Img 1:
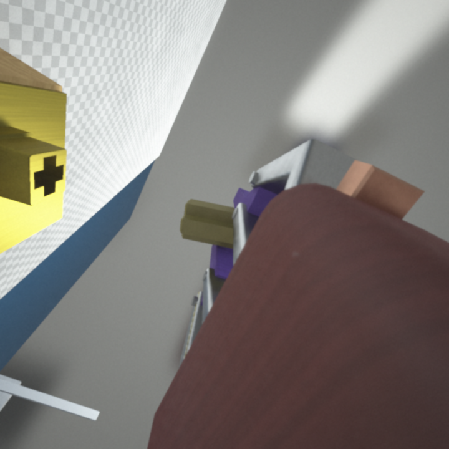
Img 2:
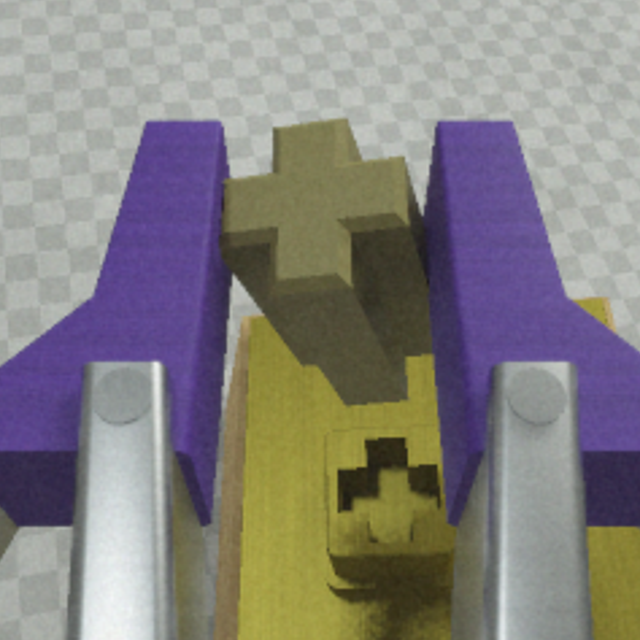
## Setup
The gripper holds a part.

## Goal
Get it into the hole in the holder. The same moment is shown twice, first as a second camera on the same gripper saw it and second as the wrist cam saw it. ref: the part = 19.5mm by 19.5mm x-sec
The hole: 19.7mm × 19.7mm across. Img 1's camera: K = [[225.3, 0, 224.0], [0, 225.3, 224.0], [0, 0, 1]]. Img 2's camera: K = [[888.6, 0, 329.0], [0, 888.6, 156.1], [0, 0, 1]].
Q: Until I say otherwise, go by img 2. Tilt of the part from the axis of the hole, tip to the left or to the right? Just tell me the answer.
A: right
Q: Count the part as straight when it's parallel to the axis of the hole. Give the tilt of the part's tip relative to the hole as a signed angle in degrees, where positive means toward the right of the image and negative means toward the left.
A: +9°
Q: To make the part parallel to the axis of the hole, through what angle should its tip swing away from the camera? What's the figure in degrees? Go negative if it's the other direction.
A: -4
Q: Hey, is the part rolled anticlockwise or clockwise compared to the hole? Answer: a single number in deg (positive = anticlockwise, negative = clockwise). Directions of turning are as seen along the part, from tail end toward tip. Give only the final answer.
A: -1
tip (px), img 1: [184, 218]
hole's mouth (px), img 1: [49, 176]
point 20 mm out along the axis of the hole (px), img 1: [92, 189]
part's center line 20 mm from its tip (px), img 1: [222, 225]
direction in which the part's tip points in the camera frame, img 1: [-0.98, -0.20, 0.01]
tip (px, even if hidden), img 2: [375, 333]
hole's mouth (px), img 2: [388, 488]
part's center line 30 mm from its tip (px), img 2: [323, 230]
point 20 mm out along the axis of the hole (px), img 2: [385, 453]
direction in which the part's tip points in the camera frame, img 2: [0.22, 0.53, 0.82]
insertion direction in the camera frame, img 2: [0.08, 0.60, 0.79]
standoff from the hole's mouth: 67.2 mm
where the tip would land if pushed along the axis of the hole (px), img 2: [388, 488]
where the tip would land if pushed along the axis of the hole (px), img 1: [49, 176]
